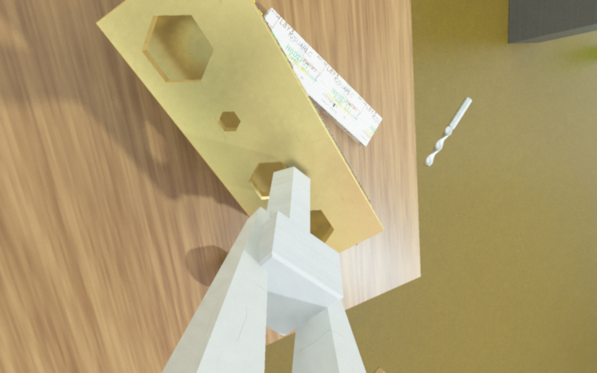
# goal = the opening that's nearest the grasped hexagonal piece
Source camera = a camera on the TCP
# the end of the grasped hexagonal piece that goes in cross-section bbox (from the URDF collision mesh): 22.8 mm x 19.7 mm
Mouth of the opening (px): [271, 180]
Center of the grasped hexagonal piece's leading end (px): [290, 184]
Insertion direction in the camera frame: [-0.06, -0.43, 0.90]
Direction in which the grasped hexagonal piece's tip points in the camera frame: [0.03, -0.55, 0.84]
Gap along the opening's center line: 4.2 mm
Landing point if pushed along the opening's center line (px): [289, 181]
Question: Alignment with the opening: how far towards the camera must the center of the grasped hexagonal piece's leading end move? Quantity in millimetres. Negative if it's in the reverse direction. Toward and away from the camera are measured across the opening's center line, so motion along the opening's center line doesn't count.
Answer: 0.4
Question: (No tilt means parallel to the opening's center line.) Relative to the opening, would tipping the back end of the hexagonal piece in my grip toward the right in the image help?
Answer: Yes
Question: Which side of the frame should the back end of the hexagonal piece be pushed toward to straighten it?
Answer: Right
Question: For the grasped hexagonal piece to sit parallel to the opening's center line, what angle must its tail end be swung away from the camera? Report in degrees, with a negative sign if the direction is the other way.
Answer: -7
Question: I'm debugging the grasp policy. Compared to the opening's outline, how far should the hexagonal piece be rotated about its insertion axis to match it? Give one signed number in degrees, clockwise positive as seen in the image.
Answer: 18°
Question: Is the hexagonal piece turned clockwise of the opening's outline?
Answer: No.
